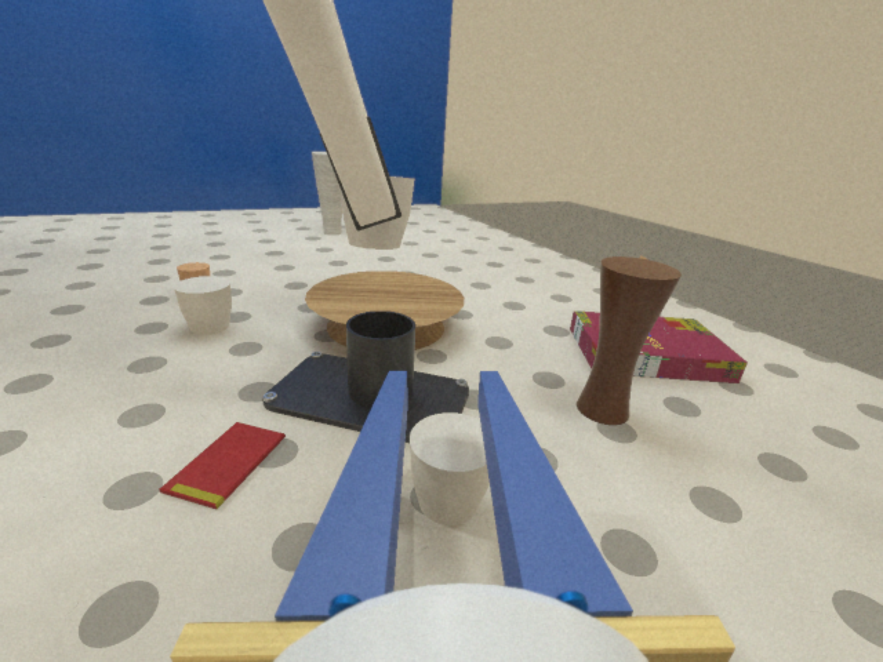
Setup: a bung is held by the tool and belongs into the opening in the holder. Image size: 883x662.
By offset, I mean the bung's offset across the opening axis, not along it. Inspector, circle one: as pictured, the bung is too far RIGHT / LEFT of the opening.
Left
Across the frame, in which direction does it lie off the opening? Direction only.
left
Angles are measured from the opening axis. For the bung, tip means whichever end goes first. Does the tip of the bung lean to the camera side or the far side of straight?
It leans to the camera side, by 6°.
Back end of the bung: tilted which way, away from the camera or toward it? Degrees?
Away from the camera, 6°
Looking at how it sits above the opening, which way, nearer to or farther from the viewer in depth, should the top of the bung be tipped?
Toward the viewer
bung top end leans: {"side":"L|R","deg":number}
{"side":"R","deg":3}
